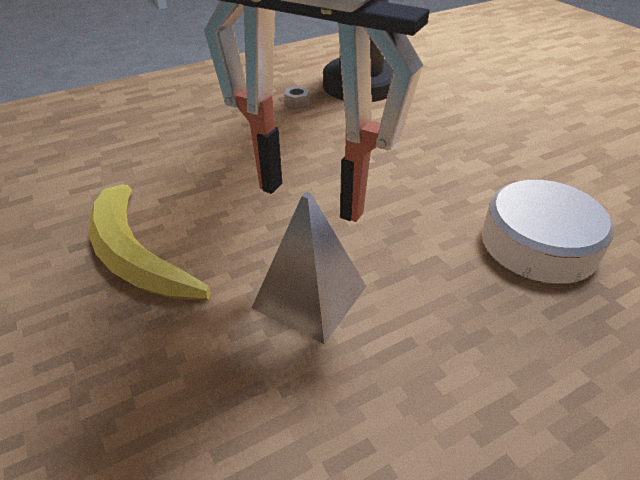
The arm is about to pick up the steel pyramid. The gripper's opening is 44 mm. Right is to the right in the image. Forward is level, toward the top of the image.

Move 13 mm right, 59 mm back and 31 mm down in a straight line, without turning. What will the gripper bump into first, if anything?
Nothing
